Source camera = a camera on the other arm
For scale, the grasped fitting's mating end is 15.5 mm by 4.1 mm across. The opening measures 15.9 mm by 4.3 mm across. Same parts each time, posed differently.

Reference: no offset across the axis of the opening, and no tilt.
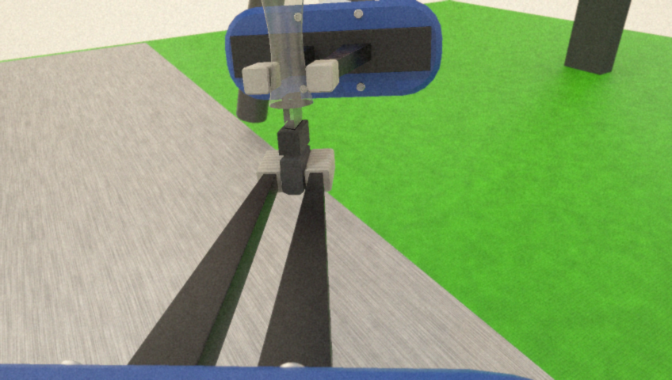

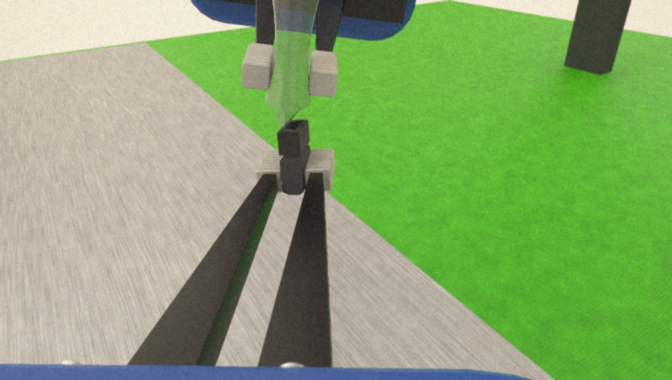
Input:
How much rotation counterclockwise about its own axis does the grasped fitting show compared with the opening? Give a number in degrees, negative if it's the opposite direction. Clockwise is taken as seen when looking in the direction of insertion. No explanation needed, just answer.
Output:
-11
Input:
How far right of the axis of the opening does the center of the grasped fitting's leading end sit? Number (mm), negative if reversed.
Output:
-2.0
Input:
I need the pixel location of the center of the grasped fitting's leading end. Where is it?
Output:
(287, 118)

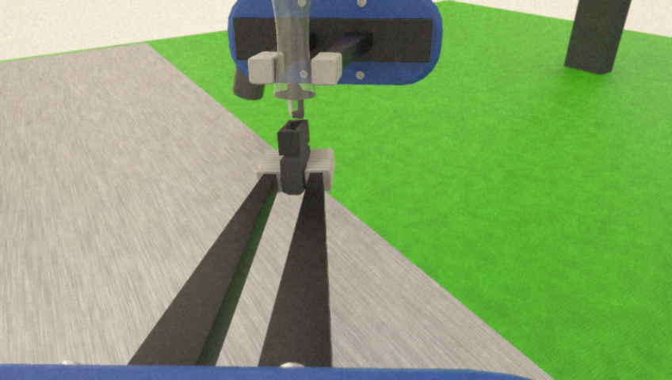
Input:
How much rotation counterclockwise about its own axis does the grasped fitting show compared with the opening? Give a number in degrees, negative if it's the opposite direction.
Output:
19
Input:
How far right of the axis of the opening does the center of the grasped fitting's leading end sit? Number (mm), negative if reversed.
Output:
1.1
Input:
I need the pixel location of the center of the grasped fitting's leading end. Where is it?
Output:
(295, 114)

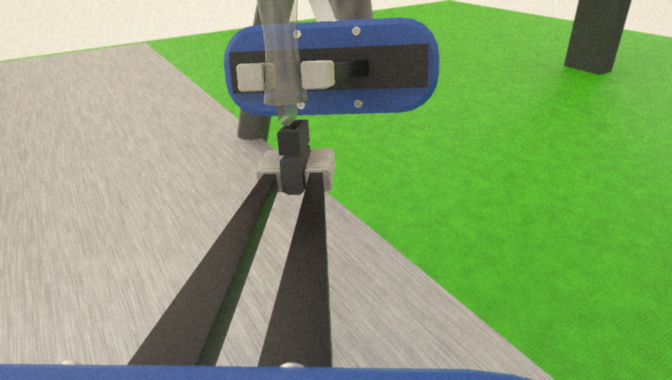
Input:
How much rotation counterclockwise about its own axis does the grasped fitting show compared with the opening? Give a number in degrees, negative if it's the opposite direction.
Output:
0
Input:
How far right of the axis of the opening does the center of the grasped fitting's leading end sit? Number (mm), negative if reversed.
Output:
-1.7
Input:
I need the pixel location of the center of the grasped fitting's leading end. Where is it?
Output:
(288, 121)

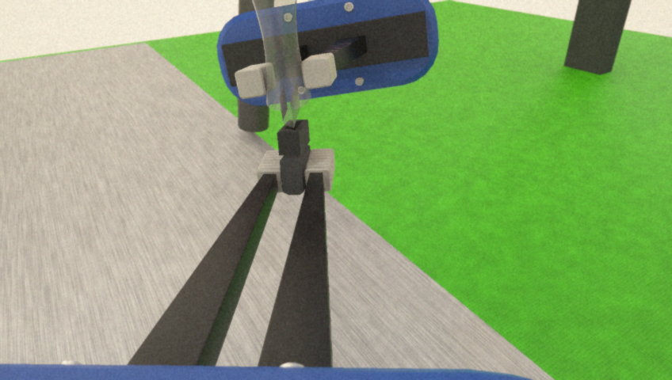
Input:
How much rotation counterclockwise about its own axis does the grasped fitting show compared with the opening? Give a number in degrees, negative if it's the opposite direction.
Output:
1
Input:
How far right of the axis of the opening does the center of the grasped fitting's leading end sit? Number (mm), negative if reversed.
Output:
-0.4
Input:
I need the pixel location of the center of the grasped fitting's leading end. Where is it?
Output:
(291, 118)

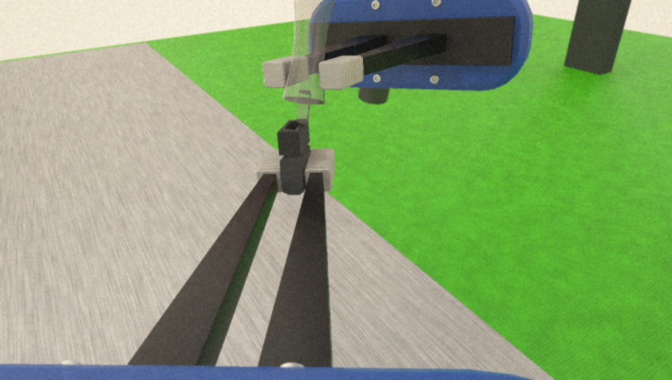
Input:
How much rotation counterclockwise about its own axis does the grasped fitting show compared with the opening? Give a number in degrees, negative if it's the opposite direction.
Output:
10
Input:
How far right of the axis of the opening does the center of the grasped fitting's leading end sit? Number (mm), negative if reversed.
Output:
3.2
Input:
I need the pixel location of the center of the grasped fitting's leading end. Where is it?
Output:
(302, 121)

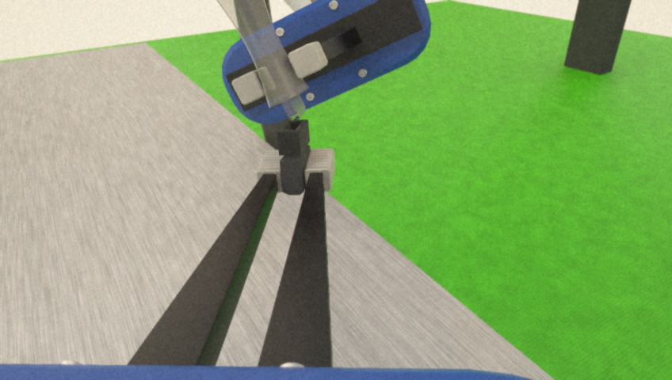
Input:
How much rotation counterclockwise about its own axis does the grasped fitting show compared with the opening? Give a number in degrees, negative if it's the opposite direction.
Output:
1
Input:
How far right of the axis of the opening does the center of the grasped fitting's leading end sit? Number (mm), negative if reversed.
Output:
2.1
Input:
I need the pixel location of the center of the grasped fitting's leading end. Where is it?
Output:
(298, 116)

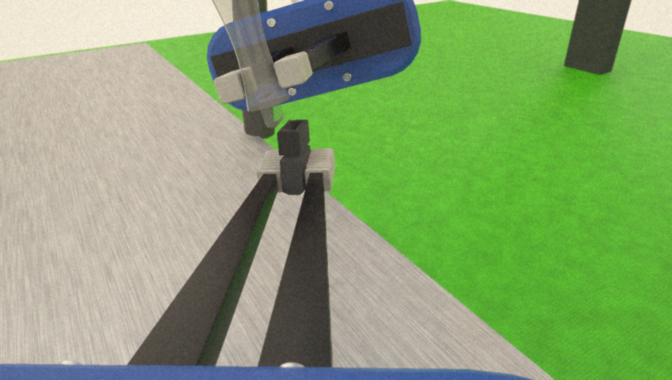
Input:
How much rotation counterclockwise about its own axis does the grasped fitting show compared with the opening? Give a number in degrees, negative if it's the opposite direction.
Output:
1
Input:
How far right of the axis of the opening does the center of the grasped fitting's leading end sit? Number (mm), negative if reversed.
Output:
-6.3
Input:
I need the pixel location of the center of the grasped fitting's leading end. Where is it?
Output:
(275, 123)
